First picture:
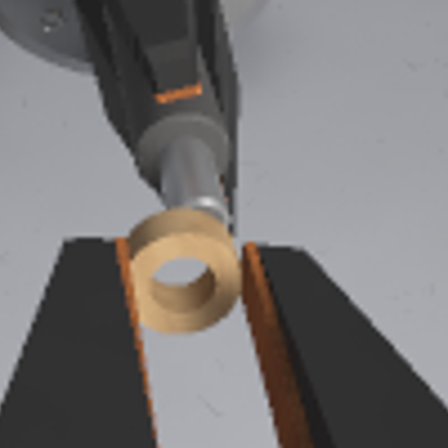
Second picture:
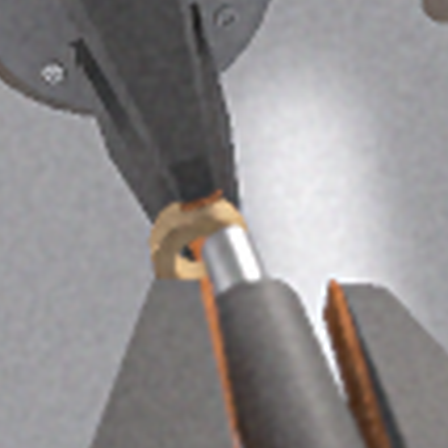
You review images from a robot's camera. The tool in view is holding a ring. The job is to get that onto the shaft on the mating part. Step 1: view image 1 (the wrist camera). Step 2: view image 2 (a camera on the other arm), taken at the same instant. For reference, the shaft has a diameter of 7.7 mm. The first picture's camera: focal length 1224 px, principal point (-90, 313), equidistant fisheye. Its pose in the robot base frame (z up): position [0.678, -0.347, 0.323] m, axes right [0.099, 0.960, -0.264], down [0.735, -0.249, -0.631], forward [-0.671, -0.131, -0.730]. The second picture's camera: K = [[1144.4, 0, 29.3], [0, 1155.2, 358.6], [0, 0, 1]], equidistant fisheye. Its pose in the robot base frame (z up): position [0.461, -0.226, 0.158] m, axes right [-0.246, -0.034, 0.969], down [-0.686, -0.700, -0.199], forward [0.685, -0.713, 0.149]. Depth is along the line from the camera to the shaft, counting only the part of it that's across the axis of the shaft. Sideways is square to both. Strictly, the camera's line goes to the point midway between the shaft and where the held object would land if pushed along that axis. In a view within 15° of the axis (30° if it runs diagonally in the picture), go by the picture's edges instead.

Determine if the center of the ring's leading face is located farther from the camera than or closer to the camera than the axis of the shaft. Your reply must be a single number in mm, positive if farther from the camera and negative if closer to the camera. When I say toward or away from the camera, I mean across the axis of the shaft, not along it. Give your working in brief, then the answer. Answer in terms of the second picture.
The second picture: leading end at (203, 263), shaft at (226, 248)
The first picture: leading end at (177, 258), shaft at (200, 226)
Let g be the gap along the axis, d the offset away from the second picture's camera, and s the offset to the right in the second picture
s ≈ -3.8 mm
In the second picture it looks -0.8 mm out along the axis: 0.6 g - 0.8 d - 0.02 s = -0.8
In the first picture it looks -3.8 mm across the axis (right is positive): -0.92 d + 0.39 s = -3.8
Solving: g = 1.9 mm, d = 2.5 mm
Final answer: 2.5
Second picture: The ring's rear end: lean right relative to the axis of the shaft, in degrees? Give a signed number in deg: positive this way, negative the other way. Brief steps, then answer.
Leading end at (203, 263)
10 mm back along its center line: (196, 225)
If it were straight, that would be at (190, 224)
The difference has a component of 5.4 px right
At about 6.66 px/mm, that's 5.4 / 6.66 = 0.8 mm
Its rear end leans asin(0.8 / 10) = 5° that way, so its leading end points left
Final answer: 5
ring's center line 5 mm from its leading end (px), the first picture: (181, 280)
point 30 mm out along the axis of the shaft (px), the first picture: (239, 393)
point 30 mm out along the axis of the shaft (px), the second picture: (185, 143)
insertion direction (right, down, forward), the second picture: [0.08, 0.63, -0.77]
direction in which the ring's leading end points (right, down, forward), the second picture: [-0.01, 0.63, -0.78]
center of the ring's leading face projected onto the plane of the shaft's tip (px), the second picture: (206, 270)
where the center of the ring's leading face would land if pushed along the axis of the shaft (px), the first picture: (175, 248)
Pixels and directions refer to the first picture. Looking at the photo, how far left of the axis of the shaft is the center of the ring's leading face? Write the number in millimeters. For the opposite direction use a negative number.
3.7
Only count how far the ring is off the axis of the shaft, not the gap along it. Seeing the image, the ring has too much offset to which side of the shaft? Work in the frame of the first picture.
The left
